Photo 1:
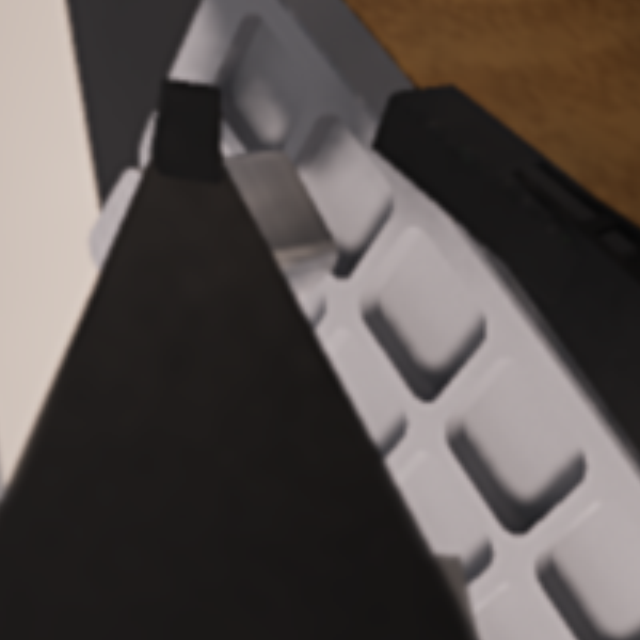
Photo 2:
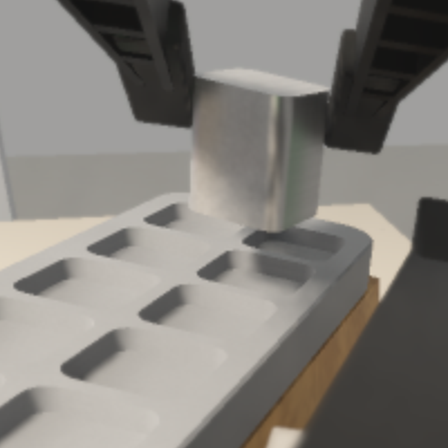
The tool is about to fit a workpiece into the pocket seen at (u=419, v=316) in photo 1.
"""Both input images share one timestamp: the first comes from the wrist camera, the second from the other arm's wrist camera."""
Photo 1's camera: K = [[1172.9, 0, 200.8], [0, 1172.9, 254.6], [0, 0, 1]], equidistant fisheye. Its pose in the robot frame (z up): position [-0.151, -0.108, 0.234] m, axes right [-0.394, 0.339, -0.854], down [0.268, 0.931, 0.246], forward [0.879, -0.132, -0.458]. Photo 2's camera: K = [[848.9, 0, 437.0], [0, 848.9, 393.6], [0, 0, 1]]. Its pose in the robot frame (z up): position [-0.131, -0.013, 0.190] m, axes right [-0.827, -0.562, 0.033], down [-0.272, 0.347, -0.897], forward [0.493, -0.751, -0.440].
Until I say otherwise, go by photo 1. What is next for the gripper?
Twist the workpiece 8 degrees counterclockwise, as seen from its back end. Move the workpiece 15.7 mm down in the image and 9.1 mm closer to the camera. Then guide it straight in.
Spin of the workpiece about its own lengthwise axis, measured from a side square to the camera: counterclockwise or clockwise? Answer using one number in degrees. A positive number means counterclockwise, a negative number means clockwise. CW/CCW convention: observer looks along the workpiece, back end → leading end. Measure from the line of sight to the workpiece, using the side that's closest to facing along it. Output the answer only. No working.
26
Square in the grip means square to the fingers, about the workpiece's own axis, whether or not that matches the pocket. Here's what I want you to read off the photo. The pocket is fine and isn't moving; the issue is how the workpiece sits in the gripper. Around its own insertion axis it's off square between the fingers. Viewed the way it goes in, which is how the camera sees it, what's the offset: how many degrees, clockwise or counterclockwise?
27 degrees clockwise
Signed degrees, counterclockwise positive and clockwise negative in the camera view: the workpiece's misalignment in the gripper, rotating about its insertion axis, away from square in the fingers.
-27°
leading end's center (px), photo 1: (279, 235)
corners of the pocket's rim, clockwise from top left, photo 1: (413, 216), (496, 328), (424, 413), (352, 306)
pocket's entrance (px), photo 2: (210, 310)
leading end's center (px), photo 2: (255, 210)
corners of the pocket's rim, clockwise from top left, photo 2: (129, 317), (182, 280), (283, 304), (241, 344)
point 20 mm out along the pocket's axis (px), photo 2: (215, 202)
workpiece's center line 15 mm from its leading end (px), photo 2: (260, 131)
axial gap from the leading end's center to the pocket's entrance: 14.3 mm
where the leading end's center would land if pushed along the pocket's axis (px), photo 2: (250, 280)
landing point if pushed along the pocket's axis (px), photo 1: (354, 220)
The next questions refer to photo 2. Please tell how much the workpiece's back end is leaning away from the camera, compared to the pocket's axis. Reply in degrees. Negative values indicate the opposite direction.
0
